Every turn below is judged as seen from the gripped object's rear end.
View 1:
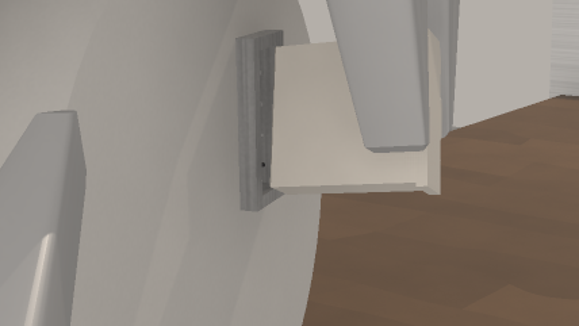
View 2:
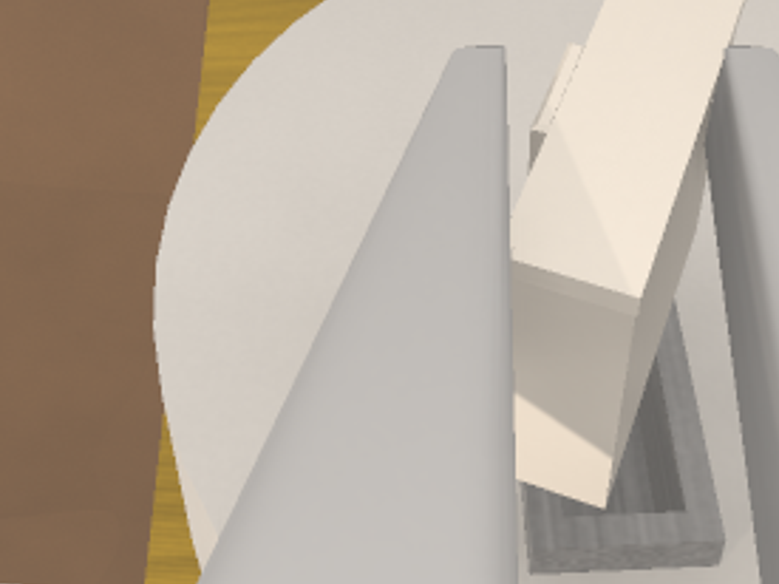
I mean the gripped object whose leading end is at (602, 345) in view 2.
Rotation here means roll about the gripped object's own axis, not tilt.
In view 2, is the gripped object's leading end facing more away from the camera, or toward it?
away
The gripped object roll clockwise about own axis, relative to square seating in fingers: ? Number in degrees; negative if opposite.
+20
